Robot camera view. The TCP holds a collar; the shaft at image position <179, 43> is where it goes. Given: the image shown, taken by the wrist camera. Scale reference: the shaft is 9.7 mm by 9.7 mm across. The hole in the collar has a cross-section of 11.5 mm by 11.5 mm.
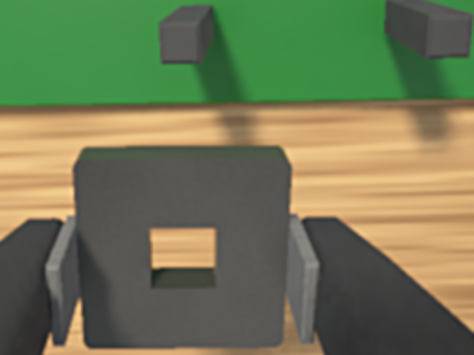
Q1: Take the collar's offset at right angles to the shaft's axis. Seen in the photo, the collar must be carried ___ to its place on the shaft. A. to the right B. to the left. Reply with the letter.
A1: B
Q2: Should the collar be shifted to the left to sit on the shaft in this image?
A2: Yes
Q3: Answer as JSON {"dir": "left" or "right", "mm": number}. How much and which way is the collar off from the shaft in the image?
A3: {"dir": "right", "mm": 5}
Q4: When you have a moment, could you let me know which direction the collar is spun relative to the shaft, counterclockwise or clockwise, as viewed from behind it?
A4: Clockwise
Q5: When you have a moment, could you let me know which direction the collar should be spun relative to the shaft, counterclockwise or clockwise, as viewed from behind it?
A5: Counterclockwise
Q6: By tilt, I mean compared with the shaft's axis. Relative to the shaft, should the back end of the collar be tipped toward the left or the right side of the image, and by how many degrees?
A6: Toward the left side, 6 degrees
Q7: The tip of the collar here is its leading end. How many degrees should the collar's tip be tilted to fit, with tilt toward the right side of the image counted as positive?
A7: 6°
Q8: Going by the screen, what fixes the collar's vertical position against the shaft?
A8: Bring it higher
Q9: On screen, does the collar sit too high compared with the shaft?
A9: No
